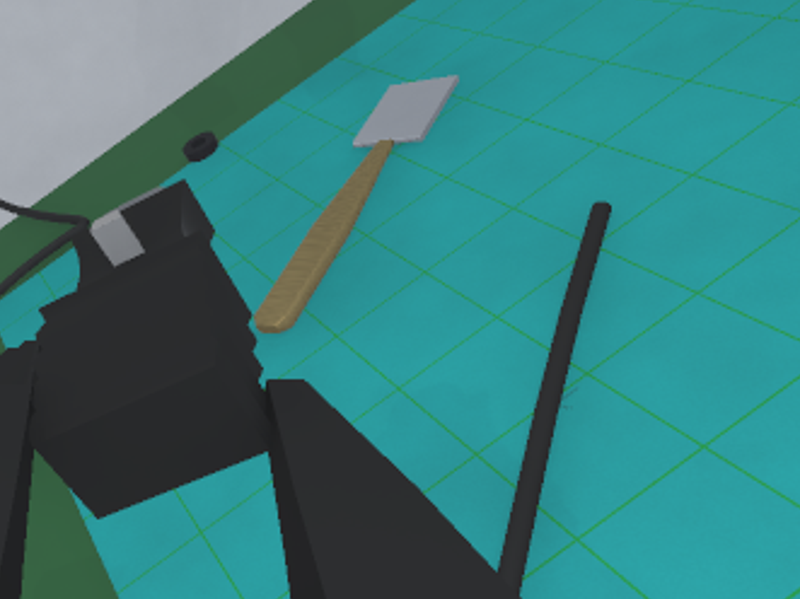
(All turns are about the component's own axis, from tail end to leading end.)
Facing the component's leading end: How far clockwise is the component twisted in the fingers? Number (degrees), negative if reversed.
+28.9
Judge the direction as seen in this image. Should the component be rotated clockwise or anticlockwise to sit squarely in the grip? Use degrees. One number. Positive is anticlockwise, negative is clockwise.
-28.9
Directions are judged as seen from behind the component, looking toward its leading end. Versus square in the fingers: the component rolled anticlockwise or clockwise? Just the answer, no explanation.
anticlockwise
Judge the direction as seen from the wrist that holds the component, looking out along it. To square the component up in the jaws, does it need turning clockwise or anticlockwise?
clockwise
